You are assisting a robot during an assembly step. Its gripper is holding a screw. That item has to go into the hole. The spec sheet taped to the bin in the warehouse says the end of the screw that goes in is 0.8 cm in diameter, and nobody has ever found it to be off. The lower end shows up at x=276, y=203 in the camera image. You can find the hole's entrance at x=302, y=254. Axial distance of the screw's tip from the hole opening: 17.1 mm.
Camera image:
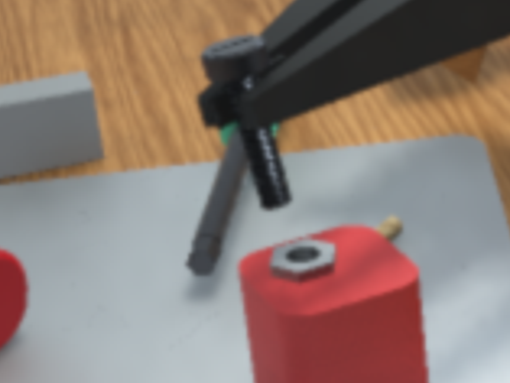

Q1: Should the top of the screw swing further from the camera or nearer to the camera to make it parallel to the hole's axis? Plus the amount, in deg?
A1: nearer, 7 degrees
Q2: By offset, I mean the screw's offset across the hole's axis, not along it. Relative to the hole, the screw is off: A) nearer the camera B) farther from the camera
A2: A
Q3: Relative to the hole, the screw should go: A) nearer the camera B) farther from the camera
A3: B
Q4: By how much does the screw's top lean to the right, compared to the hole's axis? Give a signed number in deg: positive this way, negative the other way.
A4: -8
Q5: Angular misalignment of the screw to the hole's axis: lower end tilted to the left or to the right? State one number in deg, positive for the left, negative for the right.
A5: -8
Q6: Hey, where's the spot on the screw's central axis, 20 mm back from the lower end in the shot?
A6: x=254, y=124
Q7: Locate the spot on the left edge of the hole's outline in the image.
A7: x=284, y=256
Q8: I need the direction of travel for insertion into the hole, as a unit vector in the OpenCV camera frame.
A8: [0.05, 0.89, 0.44]
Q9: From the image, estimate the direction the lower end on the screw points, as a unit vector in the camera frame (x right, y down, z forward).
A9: [0.21, 0.91, 0.35]
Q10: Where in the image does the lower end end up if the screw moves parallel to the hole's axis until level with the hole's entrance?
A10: x=285, y=268
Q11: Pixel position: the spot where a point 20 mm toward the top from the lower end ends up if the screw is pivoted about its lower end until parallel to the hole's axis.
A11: x=266, y=125
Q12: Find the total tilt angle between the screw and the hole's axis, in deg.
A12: 10 degrees
